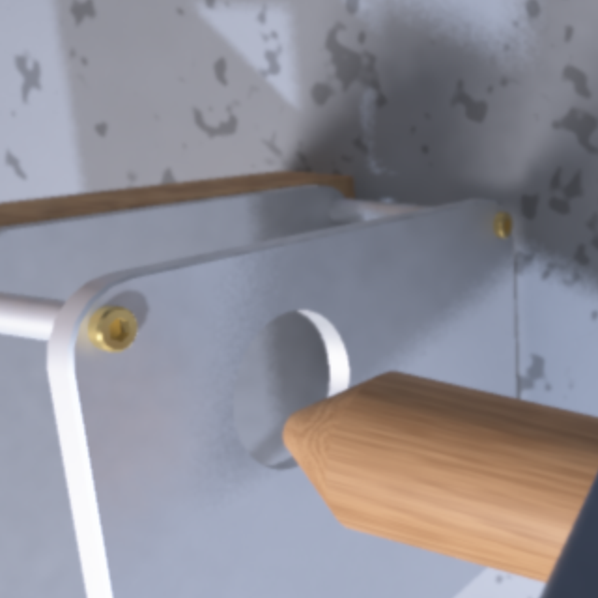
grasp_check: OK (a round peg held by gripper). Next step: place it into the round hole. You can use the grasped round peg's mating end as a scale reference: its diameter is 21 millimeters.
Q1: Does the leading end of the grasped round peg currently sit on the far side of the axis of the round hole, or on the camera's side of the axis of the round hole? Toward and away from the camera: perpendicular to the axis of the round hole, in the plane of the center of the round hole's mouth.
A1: camera's side
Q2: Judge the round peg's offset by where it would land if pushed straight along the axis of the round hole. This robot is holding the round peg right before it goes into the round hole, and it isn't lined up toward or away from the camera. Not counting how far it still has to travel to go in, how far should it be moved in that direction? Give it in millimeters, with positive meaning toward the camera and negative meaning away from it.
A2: -12.4 mm
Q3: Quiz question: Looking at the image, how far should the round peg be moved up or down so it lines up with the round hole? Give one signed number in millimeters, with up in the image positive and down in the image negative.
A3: +5.4 mm
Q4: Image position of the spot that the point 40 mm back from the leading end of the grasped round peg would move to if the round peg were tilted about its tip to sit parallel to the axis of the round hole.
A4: [571, 477]
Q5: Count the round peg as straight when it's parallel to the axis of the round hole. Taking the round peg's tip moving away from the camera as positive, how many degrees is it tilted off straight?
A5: -3.0°
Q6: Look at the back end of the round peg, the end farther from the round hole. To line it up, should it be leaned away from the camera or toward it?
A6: Toward it
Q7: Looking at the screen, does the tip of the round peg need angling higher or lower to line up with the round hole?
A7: Lower
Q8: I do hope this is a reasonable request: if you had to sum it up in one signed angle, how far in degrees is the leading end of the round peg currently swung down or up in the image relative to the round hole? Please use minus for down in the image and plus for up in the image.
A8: +3.8°
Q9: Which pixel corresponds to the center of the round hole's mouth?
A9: [295, 389]
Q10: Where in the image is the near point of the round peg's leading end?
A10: [284, 427]
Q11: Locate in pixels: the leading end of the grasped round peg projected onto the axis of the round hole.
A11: [362, 400]
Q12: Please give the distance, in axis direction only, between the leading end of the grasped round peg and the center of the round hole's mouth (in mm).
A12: 11.9 mm
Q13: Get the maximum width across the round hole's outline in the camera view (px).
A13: 162 px
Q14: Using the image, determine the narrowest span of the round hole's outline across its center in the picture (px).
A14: 111 px
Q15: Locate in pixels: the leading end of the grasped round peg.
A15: [297, 429]
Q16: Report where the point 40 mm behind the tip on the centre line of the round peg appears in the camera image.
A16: [573, 499]
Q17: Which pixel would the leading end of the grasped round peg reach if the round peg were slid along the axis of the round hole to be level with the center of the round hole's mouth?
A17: [225, 416]
